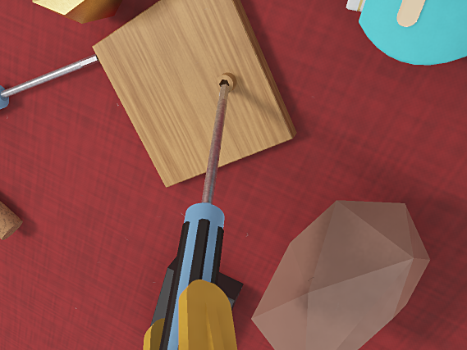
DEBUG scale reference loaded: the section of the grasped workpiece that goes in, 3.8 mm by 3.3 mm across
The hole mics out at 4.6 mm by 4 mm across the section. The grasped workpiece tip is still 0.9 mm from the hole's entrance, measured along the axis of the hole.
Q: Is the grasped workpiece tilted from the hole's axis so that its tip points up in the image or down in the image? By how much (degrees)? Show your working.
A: Tip at (224, 87)
50 mm back along its center line: (211, 173)
If it were straight, that would be at (175, 121)
The difference has a component of 50.6 px down in the image
At about 2.76 px/mm, that's 50.6 / 2.76 = 18.3 mm
Its rear end leans asin(18.3 / 50) = 21° that way, so its tip points up in the image
Final answer: up, 21 degrees
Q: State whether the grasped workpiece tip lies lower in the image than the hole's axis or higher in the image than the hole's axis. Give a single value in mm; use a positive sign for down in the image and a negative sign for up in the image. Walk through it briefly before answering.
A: Tip at (224, 87), hole at (224, 84)
Gap along the axis ≈ 0.9 mm
Pushed straight in, it lands at (225, 87)
Its miss has a component of 2.3 px down in the image
Scale that way ≈ 2.45 px/mm
Offset = 2.3 / 2.45 = 0.9 mm
Final answer: +0.9
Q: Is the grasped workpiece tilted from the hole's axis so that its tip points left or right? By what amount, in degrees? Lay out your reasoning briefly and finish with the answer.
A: Tip at (224, 87)
50 mm back along its center line: (211, 173)
If it were straight, that would be at (175, 121)
The difference has a component of 32.4 px right
At about 2.73 px/mm, that's 32.4 / 2.73 = 11.9 mm
Its rear end leans asin(11.9 / 50) = 14° that way, so its tip points left
Final answer: left, 14 degrees
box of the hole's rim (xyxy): [219, 79, 229, 89]
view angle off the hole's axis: 23 degrees
